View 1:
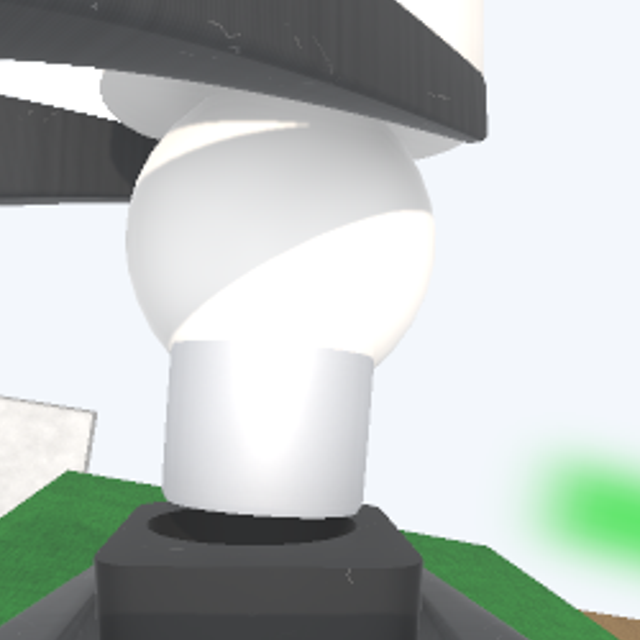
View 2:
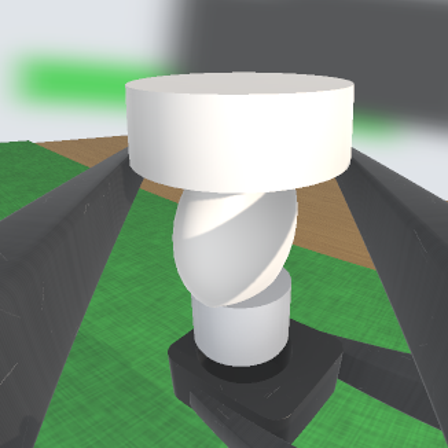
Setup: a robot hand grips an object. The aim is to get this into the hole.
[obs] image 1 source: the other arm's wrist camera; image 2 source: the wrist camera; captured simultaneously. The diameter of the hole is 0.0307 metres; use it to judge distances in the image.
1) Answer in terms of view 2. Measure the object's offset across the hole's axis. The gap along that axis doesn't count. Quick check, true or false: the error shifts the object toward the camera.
False
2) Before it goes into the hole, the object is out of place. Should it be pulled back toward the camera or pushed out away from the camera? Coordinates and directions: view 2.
Pulled back
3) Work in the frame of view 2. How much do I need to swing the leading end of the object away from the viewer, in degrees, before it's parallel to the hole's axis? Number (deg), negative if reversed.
+5
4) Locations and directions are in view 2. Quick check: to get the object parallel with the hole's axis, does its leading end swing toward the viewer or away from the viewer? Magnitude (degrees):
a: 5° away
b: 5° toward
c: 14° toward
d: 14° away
a
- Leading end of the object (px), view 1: (261, 504)
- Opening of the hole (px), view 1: (251, 522)
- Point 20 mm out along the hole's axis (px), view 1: (252, 384)
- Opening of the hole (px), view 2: (244, 347)
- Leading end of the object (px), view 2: (241, 337)
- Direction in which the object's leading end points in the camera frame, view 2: [0.00, 0.98, 0.18]
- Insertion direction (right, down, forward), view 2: [0.00, 0.97, 0.26]
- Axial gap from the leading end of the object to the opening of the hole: 2.4 mm
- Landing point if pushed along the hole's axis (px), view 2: (241, 342)
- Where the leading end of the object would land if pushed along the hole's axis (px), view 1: (261, 519)
